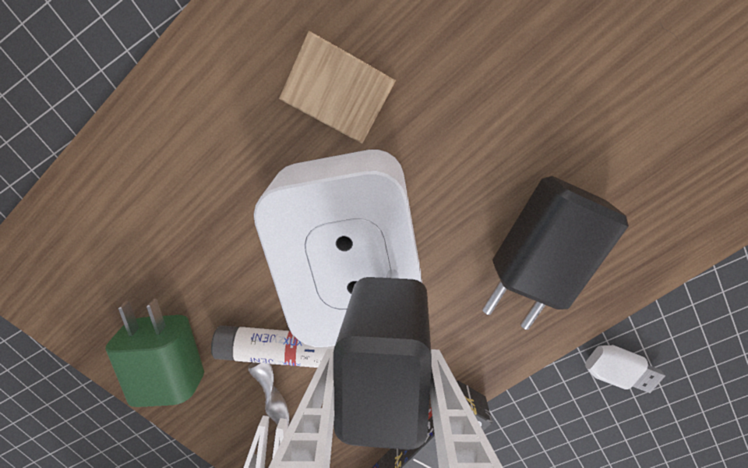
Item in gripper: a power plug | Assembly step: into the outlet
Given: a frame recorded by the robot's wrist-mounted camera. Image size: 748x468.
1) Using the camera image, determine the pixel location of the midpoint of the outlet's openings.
(349,266)
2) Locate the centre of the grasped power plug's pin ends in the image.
(392,297)
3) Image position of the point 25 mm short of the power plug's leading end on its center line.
(388,328)
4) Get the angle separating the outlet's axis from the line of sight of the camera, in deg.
29
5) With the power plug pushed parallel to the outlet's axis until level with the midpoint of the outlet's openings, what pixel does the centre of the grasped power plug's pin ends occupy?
(392,295)
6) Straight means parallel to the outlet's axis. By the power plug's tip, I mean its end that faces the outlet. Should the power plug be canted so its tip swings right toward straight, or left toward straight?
Left
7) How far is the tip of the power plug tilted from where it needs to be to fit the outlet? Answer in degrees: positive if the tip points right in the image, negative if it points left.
+4°
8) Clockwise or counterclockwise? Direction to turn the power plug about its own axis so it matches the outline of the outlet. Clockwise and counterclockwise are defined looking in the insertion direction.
counterclockwise
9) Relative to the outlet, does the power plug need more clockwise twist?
No.
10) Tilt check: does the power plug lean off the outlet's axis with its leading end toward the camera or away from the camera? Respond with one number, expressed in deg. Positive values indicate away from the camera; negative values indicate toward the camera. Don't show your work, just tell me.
8
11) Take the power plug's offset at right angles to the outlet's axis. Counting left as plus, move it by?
16.7 mm
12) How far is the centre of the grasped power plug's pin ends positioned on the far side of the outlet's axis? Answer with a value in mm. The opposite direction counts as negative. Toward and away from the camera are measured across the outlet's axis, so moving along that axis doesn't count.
11.5
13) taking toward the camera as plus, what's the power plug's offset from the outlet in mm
-11.5 mm
